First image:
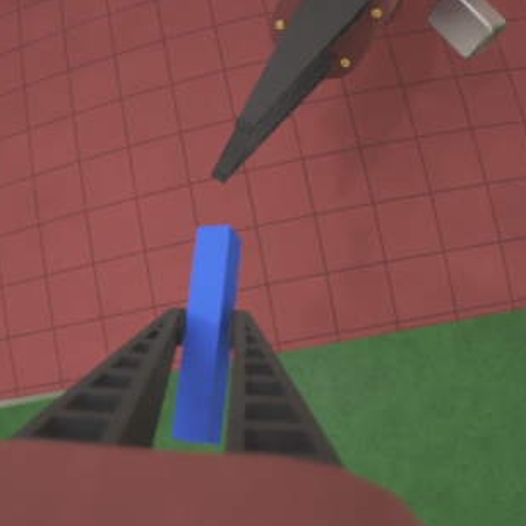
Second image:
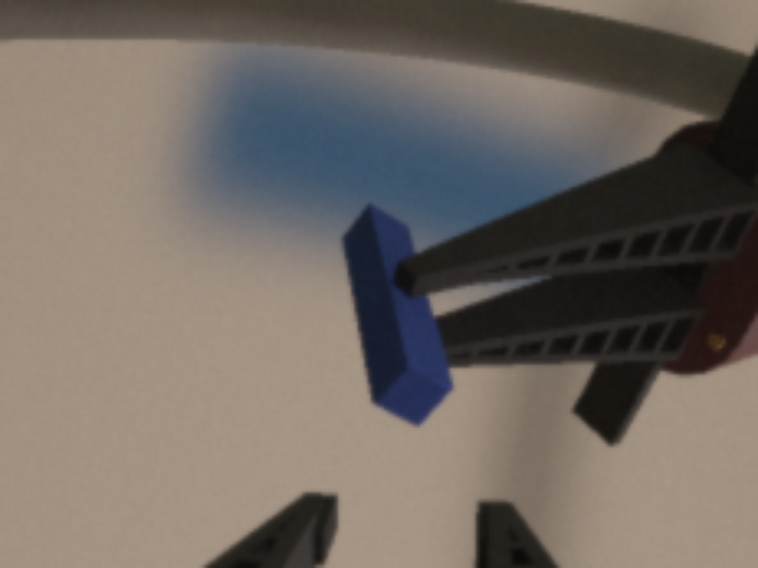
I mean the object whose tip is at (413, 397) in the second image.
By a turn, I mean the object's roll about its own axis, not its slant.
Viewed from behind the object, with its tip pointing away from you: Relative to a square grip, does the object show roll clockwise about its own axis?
no
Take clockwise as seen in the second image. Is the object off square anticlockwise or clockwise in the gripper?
clockwise
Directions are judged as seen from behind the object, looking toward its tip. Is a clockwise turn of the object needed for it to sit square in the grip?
yes
